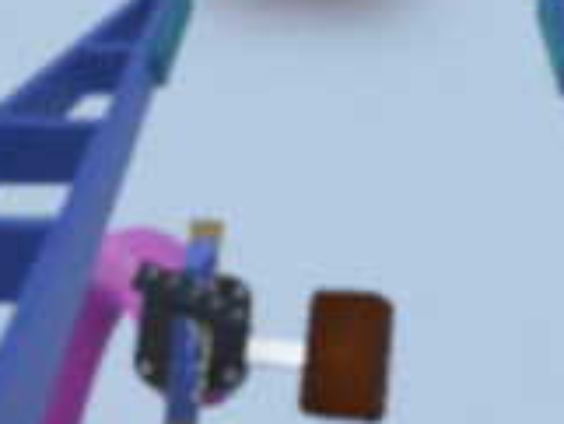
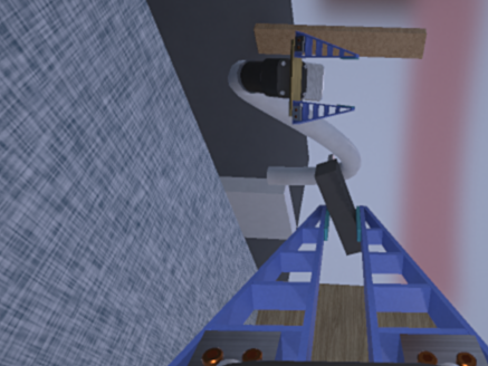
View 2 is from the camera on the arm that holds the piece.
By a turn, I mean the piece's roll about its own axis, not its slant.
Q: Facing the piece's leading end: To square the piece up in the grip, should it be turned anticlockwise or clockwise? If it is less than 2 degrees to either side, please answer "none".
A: Anticlockwise

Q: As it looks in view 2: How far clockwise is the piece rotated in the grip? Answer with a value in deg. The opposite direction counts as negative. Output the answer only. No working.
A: -19.4

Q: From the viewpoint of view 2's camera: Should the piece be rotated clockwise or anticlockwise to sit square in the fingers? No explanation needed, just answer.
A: Clockwise

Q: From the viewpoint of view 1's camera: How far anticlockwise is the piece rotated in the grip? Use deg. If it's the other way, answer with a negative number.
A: -19.4
